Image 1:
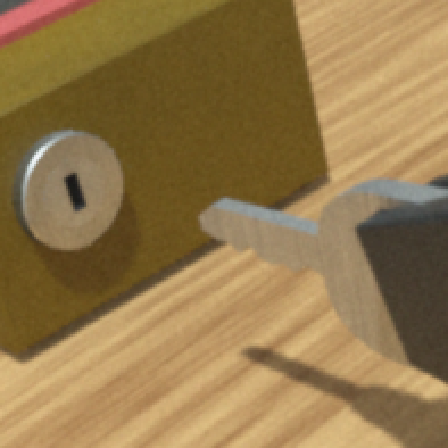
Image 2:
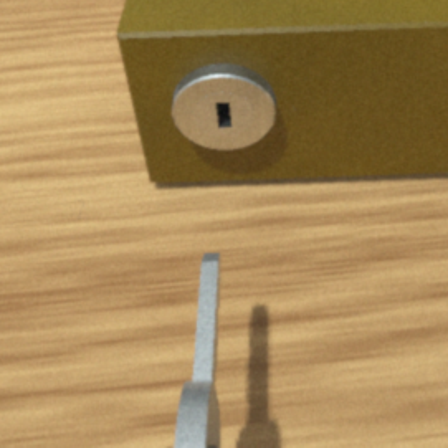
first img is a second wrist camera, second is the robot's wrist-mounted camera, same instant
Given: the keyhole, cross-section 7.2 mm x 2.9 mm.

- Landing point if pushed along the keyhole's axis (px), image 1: (71, 188)
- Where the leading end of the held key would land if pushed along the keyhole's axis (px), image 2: (221, 111)
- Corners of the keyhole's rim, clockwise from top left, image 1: (62, 178), (75, 171), (87, 206), (74, 213)
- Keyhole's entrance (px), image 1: (75, 192)
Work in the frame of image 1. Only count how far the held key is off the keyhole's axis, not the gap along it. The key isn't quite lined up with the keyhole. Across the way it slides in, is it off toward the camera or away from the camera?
toward
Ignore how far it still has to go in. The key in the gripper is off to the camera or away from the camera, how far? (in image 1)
To the camera, 1.0 mm.
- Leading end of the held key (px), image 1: (207, 218)
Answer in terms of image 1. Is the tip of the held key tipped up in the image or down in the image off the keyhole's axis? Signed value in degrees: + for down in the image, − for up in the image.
-3
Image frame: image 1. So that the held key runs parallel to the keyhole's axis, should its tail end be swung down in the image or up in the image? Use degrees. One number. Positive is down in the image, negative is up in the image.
-3
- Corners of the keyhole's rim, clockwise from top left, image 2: (215, 102), (229, 102), (232, 127), (218, 127)
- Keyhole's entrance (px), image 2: (223, 115)
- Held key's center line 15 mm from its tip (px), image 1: (290, 243)
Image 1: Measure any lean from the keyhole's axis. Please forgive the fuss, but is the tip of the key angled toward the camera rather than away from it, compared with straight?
Yes
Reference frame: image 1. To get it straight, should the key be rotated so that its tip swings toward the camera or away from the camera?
Away from the camera
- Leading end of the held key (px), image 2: (212, 256)
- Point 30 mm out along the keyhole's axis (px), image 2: (217, 237)
